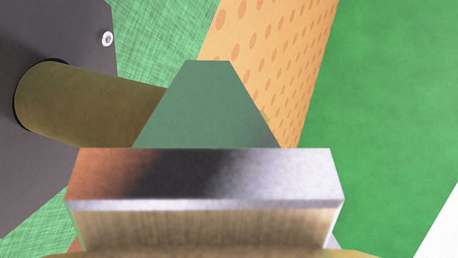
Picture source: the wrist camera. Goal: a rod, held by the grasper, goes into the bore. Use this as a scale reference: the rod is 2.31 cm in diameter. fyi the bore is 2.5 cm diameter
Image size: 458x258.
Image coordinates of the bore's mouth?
(47, 95)

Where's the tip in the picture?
(48, 97)

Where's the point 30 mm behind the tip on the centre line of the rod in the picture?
(121, 119)

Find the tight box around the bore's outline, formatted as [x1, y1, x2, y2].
[12, 58, 76, 132]

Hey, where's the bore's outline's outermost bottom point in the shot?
(28, 131)

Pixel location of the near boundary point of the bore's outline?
(18, 82)

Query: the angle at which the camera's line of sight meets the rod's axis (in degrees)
41°

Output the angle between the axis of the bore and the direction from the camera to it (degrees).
47°

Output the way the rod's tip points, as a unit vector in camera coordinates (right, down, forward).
[-0.88, -0.23, 0.41]

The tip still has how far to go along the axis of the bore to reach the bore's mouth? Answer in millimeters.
1.9 mm

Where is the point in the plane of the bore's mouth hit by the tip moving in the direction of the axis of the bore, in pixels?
(43, 95)

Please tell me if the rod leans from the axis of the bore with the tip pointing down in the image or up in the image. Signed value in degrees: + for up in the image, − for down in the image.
-6

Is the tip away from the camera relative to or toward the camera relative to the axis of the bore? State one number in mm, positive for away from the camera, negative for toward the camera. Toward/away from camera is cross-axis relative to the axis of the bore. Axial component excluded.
-1.3

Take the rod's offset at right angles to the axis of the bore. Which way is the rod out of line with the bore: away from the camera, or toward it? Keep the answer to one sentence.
It is out of line toward the camera.

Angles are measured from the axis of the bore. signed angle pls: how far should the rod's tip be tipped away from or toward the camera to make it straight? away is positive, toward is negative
-6°

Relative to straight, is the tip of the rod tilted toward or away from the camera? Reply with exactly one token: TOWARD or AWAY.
AWAY
